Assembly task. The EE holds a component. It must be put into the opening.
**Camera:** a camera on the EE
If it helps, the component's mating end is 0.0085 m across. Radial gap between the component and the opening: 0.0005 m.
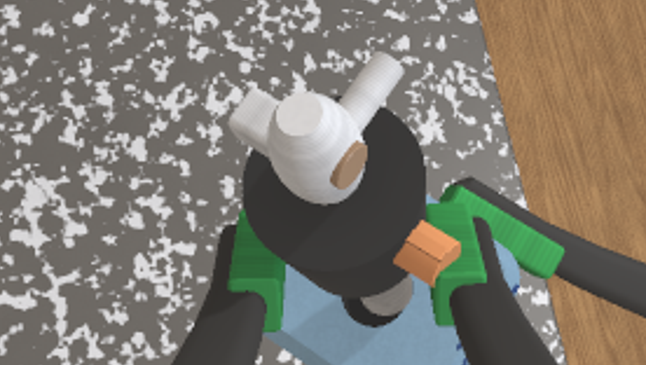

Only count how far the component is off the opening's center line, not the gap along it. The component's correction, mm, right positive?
-2.2 mm

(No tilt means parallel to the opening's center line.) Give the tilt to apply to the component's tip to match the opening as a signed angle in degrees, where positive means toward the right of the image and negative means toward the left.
-8°

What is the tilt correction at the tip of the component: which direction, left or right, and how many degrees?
Left, 8°

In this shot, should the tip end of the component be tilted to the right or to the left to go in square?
It should be tilted to the left.

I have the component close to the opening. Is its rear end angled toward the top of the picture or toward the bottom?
Top

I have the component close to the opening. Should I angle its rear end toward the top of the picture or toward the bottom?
Bottom

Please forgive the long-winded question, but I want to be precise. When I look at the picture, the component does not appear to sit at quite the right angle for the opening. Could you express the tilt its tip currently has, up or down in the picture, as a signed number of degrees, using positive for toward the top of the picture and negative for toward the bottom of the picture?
-13°
